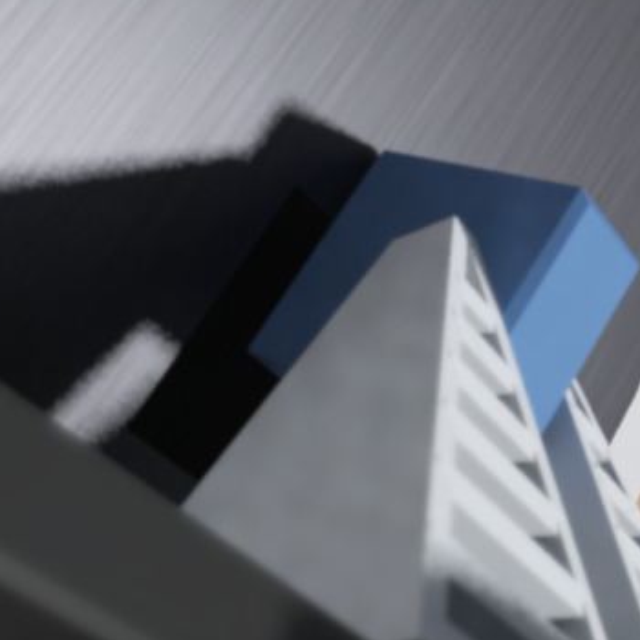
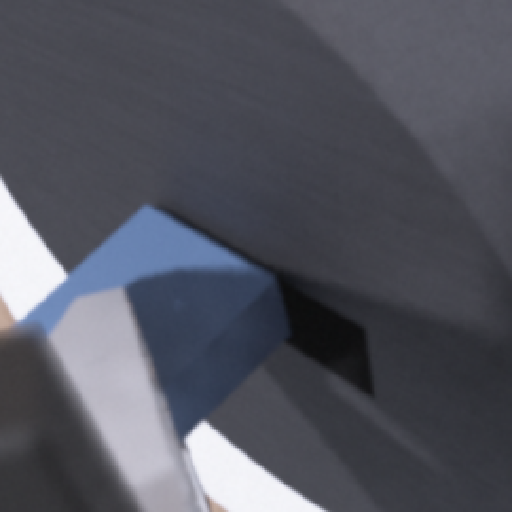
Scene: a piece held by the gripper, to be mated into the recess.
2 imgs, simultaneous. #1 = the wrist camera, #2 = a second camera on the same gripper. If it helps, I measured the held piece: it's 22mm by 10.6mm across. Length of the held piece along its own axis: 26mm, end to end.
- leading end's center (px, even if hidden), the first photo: x=345, y=278
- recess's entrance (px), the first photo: x=261, y=344
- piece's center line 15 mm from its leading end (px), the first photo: x=458, y=313
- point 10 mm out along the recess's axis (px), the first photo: x=335, y=374
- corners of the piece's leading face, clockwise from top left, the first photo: x=377, y=161, x=429, y=218, x=313, y=396, x=253, y=344
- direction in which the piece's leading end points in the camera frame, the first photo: [-0.68, -0.17, 0.72]
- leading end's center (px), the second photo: x=221, y=263
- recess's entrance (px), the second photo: x=285, y=314
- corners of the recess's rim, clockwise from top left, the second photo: x=200, y=232, x=365, y=328, x=375, y=400, x=222, y=303
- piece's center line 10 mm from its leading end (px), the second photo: x=164, y=316
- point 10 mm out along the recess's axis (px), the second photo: x=227, y=368
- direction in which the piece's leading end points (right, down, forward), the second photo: [0.72, -0.66, 0.22]
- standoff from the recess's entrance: 0.4 mm
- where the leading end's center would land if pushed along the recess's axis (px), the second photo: x=223, y=261
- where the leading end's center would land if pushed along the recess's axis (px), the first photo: x=342, y=277
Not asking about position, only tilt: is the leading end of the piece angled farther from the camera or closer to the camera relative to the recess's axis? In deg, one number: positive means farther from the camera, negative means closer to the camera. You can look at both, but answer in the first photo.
2
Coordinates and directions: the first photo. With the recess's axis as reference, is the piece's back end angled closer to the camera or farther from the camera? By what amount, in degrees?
2° closer
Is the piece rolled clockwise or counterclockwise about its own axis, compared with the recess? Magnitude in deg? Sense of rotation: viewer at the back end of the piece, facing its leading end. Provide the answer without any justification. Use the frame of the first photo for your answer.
0°
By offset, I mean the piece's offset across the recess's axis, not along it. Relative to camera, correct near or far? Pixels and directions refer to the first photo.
Near
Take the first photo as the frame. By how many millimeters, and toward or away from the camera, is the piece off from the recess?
6.2 mm away from the camera.
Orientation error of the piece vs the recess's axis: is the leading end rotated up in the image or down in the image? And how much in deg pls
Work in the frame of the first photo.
1° down
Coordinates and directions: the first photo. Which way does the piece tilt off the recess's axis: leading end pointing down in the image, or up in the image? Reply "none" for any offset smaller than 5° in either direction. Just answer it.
none
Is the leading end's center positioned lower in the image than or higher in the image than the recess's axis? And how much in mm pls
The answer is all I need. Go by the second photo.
9.8 mm higher
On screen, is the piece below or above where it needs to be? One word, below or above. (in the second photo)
above
